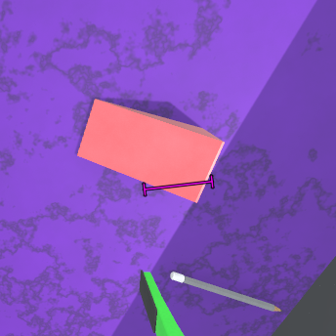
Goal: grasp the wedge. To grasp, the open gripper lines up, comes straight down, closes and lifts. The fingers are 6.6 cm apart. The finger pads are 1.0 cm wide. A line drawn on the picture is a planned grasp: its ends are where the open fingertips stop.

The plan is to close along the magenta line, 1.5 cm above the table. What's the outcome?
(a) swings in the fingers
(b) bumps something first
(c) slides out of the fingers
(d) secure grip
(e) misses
c
